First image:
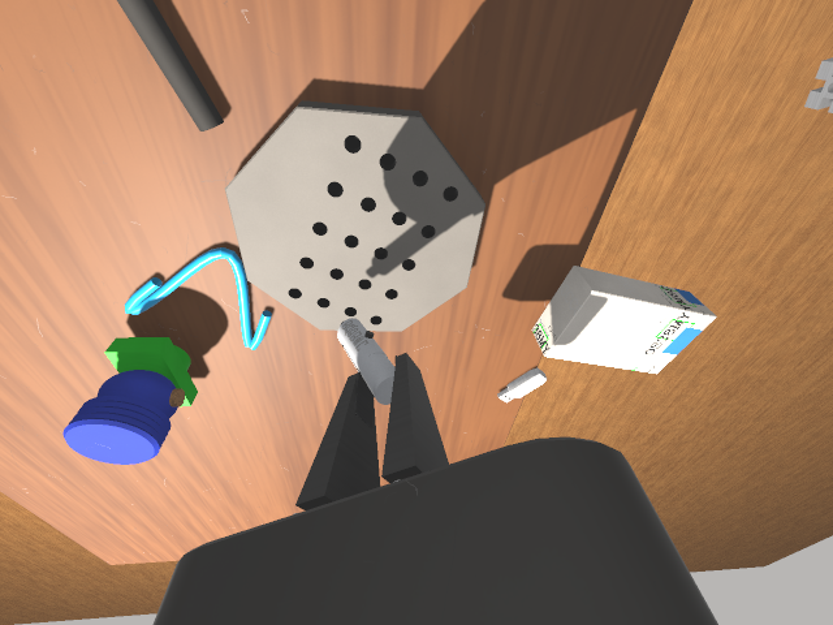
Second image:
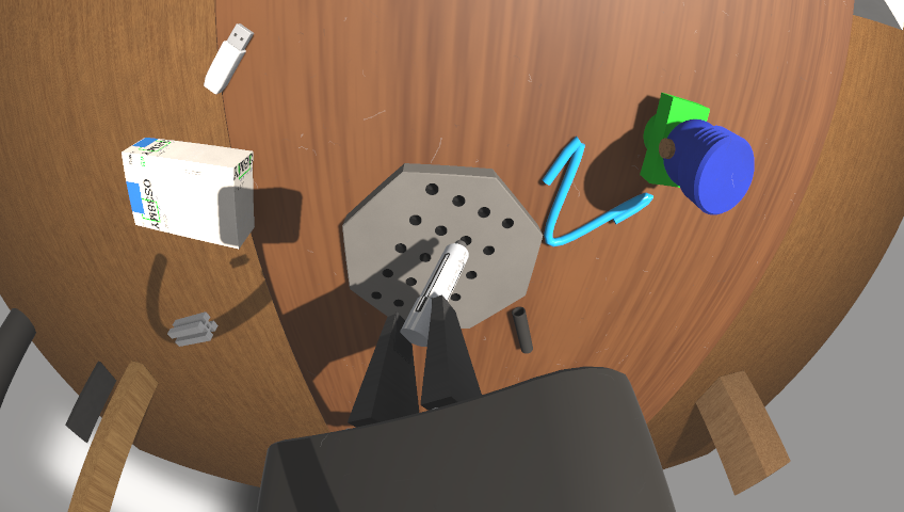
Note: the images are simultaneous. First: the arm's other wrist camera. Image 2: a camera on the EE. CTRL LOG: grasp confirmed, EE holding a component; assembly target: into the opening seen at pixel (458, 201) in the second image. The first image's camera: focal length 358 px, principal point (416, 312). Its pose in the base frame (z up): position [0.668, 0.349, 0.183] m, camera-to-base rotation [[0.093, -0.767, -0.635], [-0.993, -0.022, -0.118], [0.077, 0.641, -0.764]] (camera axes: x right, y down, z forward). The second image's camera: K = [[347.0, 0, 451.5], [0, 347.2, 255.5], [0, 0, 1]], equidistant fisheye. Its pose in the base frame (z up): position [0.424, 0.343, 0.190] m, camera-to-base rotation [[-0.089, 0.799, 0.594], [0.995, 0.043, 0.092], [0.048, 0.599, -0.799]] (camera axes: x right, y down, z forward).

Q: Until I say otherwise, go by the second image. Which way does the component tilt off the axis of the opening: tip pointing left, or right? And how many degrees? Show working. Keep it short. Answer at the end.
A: Tip at (460, 244)
50 mm back along its center line: (424, 317)
If it were straight, that would be at (468, 309)
The difference has a component of 45.8 px left
At about 2.2 px/mm, that's 45.8 / 2.2 = 20.8 mm
Its tail end leans asin(20.8 / 50) = 25° that way, so its tip points right
Final answer: Right, 25°

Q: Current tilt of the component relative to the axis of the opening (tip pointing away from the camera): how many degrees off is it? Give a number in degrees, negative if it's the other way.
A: -9

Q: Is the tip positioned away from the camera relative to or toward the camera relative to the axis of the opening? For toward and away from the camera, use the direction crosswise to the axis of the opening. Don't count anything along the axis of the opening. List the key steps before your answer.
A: The second image: tip at (460, 244), opening at (458, 201)
The first image: tip at (345, 325), opening at (350, 311)
Let g be the gap along the axis, d the offset away from the second image's camera, and s the offset to the right in the second image
s ≈ -1.9 mm
In the second image it looks 23.8 mm out along the axis: 0.47 g + 0.88 d + 0.01 s = 23.8
In the first image it looks 7.7 mm out along the axis: 0.64 g - 0.73 d + 0.23 s = 7.7
Solving: g = 27.1 mm, d = 12.6 mm
Final answer: Away

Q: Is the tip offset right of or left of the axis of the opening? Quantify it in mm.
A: Left, 1.9 mm
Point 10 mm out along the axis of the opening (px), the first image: (349, 322)
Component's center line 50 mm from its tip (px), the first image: (380, 375)
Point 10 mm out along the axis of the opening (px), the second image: (459, 209)
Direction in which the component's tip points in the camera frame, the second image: [0.35, -0.70, 0.62]
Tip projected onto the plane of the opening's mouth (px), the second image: (457, 219)
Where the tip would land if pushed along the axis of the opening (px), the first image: (348, 296)

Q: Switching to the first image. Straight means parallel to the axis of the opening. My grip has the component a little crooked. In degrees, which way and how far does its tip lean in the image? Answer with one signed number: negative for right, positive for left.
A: 21°

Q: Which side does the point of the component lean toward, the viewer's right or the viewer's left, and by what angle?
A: The viewer's left, 21°

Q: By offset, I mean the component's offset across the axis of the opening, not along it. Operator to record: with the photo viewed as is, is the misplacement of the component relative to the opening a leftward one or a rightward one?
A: Leftward
